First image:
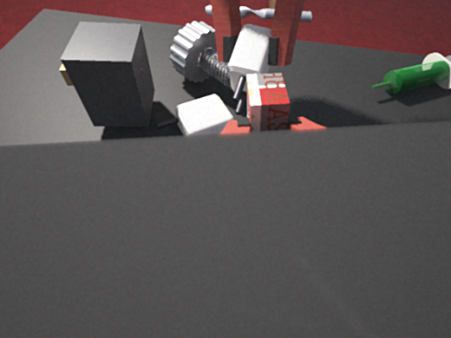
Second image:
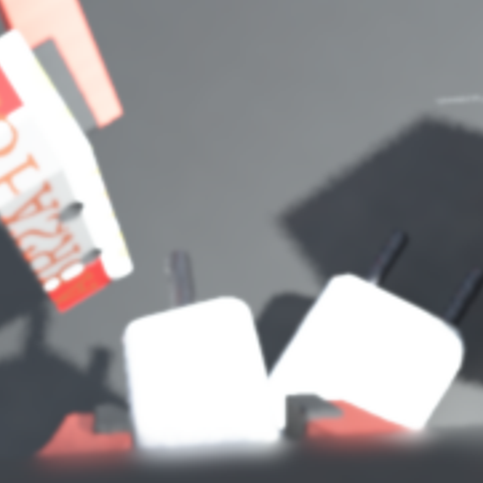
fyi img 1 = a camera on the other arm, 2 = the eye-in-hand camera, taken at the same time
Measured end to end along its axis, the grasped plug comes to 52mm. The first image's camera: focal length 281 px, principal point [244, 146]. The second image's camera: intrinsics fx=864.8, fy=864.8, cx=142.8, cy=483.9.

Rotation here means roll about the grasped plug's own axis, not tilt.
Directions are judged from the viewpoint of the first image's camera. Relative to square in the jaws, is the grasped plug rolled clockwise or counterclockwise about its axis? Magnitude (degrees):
Clockwise, 15.0°
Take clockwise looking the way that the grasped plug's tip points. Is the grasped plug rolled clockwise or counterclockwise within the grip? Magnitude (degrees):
Counterclockwise, 15.0°
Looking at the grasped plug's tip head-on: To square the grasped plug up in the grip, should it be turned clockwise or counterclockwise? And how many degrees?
Counterclockwise, 15.0°
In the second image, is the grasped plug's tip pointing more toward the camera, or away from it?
Away
